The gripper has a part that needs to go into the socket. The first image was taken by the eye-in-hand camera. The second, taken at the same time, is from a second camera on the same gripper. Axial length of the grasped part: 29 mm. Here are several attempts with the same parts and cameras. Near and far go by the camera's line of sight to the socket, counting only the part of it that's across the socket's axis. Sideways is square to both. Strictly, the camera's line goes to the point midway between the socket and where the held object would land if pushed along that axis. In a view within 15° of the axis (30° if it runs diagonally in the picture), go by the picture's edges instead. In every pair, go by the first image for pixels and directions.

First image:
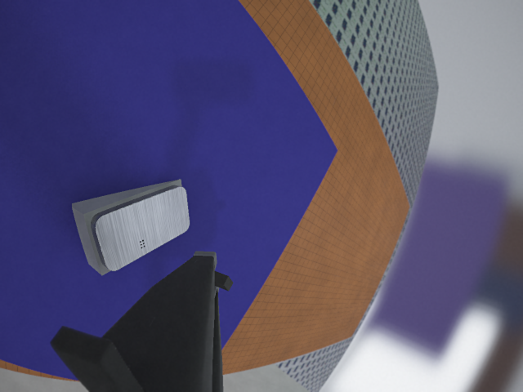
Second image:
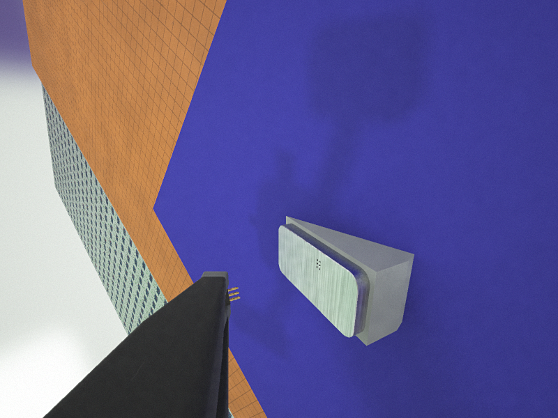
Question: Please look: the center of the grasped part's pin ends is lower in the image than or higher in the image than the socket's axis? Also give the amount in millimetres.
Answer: lower, 1 mm

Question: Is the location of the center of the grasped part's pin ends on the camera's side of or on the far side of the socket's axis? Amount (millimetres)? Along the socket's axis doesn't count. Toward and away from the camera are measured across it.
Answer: camera's side, 2 mm

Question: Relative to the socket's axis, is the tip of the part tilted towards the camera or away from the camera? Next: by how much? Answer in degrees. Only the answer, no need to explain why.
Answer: 0°
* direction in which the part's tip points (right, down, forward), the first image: [-0.88, -0.15, 0.44]

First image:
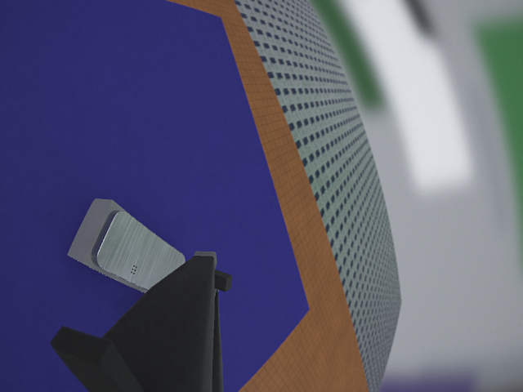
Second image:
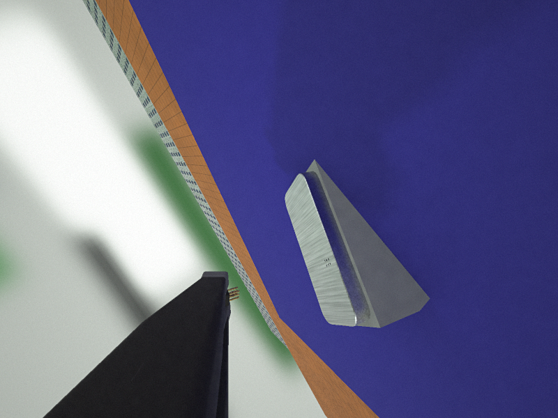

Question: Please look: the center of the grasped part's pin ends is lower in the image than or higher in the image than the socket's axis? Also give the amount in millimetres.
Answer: higher, 12 mm

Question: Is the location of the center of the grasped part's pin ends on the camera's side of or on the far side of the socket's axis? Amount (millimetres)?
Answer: far side, 1 mm

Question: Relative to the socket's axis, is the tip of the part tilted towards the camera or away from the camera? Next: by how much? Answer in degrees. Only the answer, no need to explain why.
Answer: away, 1°
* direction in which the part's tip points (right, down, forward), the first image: [-0.88, -0.15, 0.44]

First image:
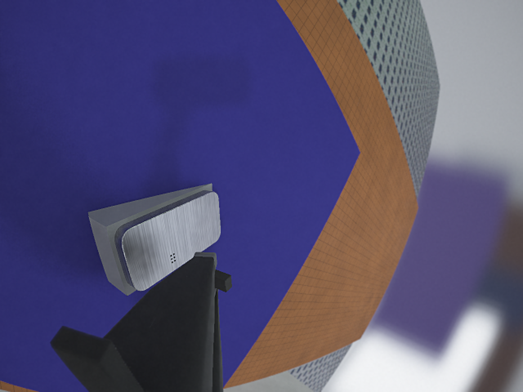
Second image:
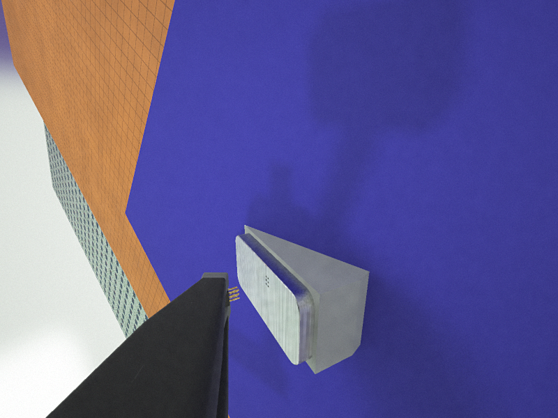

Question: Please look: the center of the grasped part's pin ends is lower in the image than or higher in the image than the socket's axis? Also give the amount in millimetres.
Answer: lower, 1 mm

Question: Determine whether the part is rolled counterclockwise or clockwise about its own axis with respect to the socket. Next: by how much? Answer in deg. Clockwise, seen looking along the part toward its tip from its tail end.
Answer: 0°

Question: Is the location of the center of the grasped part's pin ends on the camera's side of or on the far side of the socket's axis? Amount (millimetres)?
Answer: camera's side, 1 mm

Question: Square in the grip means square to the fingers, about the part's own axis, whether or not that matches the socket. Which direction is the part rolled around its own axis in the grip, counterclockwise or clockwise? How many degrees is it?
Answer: 0°

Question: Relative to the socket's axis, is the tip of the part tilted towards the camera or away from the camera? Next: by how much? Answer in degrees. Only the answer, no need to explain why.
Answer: 0°
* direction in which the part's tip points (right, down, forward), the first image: [-0.88, -0.15, 0.44]

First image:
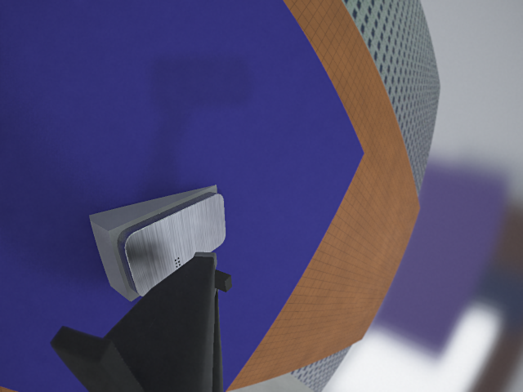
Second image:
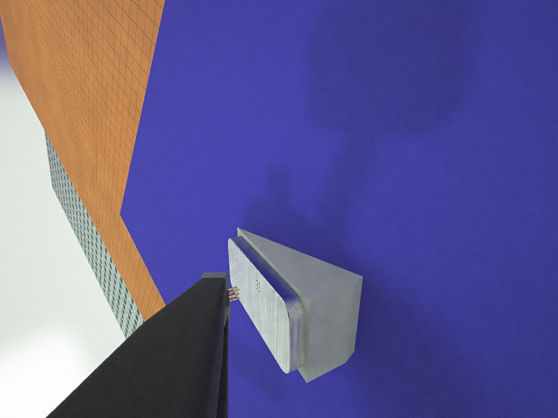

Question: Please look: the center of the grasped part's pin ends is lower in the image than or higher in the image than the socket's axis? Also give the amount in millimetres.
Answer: 0 mm

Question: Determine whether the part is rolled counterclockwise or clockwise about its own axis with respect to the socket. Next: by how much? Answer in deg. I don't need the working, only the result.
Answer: 0°

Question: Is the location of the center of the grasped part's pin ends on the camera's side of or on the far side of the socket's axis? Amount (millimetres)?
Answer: 0 mm

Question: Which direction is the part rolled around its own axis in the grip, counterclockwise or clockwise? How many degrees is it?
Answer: 0°

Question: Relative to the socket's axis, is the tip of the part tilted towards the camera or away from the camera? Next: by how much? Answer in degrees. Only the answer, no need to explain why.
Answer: 0°
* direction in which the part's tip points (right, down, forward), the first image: [-0.88, -0.15, 0.44]

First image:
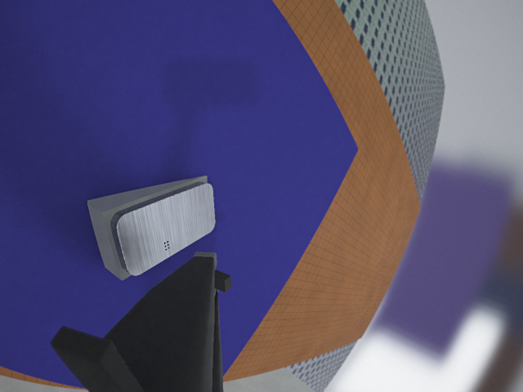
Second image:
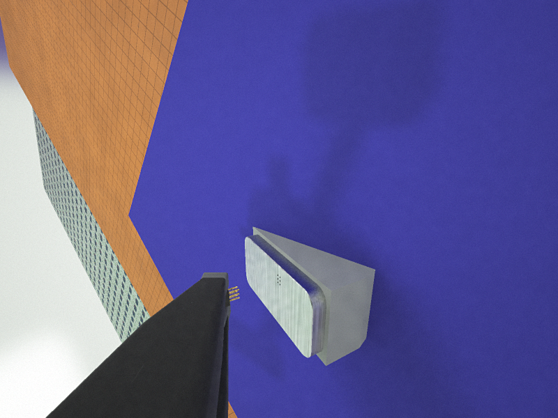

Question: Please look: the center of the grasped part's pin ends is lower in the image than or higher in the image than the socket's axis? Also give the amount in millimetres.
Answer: lower, 7 mm

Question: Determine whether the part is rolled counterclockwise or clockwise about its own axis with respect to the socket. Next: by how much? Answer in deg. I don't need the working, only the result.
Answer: 0°

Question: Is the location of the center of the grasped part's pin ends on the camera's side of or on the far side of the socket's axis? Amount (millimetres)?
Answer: camera's side, 1 mm

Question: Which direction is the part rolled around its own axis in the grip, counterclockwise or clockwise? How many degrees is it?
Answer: 0°

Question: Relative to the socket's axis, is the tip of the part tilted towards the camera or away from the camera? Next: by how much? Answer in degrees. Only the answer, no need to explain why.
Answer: 0°
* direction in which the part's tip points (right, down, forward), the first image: [-0.87, -0.16, 0.46]
